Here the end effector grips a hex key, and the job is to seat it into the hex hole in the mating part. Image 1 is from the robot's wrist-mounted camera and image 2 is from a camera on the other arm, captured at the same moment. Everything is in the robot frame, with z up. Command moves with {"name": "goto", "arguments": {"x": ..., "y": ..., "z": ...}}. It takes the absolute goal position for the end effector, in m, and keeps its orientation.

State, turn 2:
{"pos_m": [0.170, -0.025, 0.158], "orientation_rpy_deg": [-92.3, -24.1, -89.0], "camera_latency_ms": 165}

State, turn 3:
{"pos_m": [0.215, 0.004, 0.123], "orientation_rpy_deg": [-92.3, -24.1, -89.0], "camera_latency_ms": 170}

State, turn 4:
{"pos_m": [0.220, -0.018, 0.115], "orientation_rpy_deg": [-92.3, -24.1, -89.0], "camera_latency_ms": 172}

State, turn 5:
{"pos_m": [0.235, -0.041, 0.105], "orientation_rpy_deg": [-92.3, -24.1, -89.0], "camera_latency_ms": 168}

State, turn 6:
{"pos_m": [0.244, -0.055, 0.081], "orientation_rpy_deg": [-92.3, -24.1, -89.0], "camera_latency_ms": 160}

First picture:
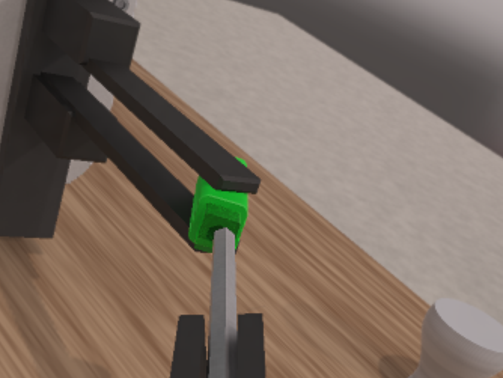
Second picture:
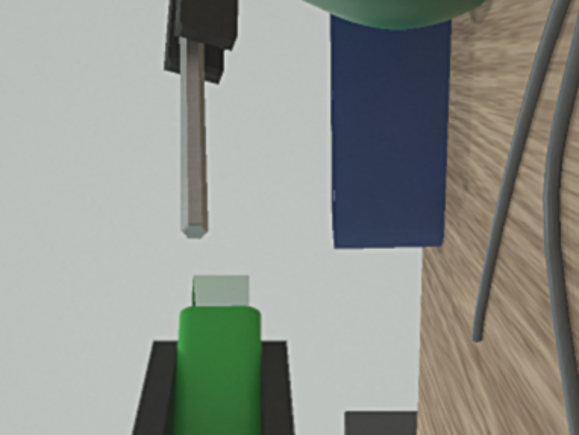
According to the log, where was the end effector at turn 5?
[0.235, -0.041, 0.105]

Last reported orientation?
[-92.3, -24.1, -89.0]
